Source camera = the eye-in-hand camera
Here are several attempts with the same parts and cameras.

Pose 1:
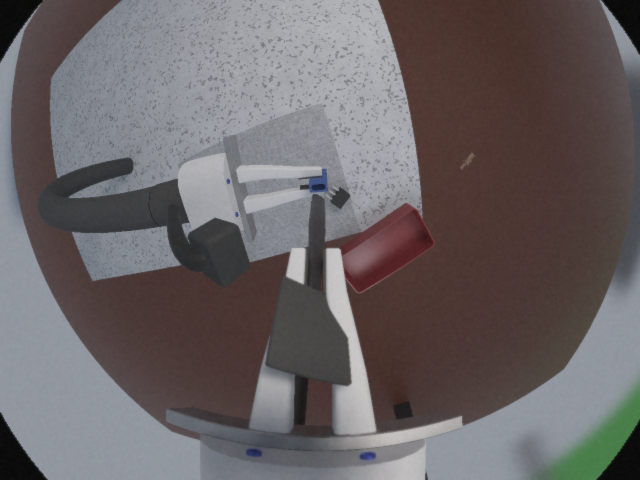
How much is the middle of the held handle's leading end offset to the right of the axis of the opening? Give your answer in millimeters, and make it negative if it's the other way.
0.6
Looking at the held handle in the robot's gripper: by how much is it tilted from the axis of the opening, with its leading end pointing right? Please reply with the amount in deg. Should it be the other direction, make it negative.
0
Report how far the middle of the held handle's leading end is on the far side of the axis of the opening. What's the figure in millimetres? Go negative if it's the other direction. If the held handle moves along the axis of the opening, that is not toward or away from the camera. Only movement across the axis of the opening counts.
2.7
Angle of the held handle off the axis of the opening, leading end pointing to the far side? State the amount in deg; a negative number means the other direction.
0
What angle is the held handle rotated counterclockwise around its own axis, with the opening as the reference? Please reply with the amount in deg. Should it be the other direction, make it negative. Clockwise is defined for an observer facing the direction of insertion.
-36
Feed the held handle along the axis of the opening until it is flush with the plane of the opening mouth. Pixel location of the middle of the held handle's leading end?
(318, 190)

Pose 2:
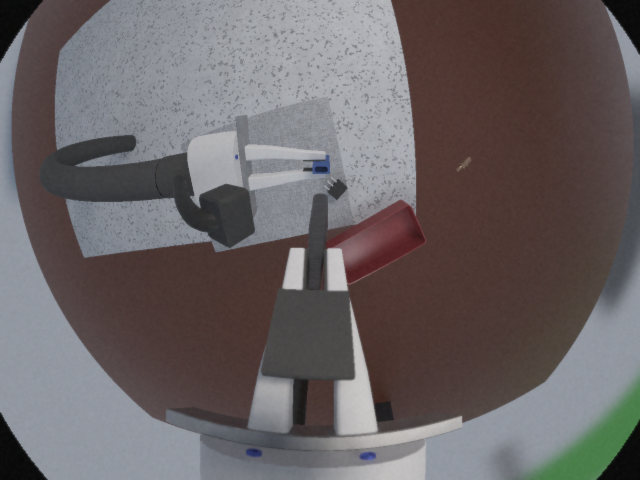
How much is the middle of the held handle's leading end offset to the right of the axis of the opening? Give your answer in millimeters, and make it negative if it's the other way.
0.7
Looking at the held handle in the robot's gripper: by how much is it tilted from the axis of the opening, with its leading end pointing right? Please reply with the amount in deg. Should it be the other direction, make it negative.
1
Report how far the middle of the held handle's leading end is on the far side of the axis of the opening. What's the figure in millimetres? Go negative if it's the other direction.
12.3
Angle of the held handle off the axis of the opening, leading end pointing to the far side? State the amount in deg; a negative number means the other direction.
0
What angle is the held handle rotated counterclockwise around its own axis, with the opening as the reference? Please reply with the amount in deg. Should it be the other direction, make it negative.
-1
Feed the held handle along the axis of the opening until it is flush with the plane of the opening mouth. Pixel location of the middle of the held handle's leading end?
(321, 181)

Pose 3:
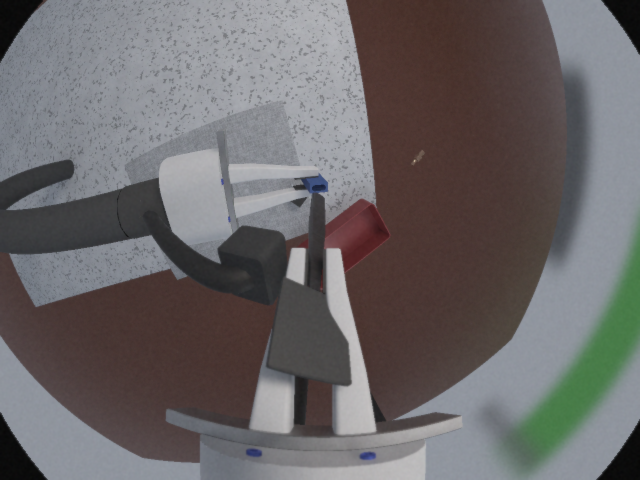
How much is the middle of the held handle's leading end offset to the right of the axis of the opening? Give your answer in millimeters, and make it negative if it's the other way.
-4.0
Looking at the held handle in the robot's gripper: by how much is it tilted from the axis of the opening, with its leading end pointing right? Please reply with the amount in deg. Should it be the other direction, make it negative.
16
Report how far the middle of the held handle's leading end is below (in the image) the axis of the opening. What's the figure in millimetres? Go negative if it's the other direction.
1.5
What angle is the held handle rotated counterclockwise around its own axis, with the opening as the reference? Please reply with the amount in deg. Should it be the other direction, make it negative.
-30
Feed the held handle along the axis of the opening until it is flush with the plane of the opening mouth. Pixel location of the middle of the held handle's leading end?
(314, 189)

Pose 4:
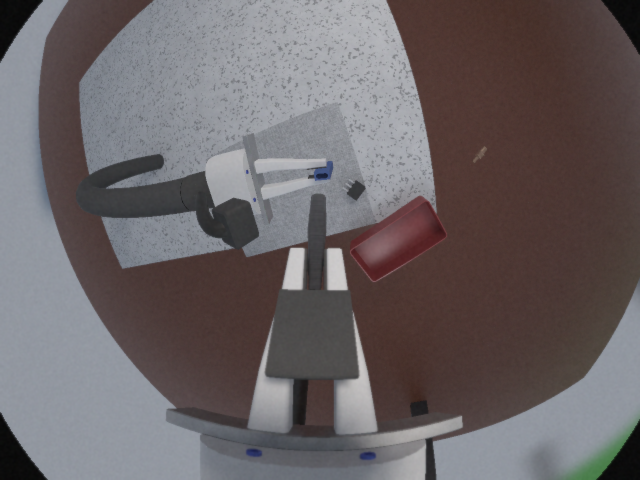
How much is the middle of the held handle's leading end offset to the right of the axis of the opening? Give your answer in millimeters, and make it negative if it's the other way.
3.4
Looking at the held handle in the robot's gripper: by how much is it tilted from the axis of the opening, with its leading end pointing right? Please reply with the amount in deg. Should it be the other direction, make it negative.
-6
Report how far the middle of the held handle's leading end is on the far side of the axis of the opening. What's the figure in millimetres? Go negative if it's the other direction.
-1.7
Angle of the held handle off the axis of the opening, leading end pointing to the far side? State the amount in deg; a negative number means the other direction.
2
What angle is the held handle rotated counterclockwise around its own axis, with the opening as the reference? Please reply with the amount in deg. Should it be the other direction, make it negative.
-9
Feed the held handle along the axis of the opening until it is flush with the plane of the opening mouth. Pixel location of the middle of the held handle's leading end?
(325, 175)

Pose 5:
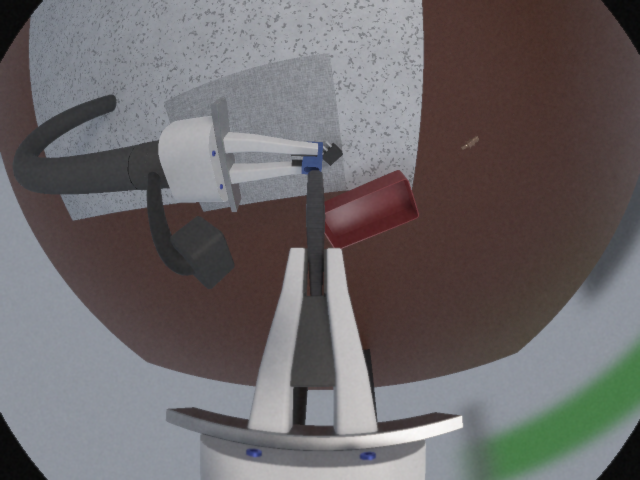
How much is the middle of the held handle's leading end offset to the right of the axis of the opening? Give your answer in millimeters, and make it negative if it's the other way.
3.1
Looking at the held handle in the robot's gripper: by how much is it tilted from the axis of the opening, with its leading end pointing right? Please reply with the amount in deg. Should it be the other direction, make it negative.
-3
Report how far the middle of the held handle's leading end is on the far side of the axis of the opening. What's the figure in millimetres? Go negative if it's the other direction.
-3.0
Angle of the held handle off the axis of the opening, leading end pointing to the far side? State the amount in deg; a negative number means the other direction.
2
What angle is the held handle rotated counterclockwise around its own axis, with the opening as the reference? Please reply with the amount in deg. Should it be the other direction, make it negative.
3
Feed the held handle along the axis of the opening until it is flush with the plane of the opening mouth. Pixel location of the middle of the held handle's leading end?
(315, 167)
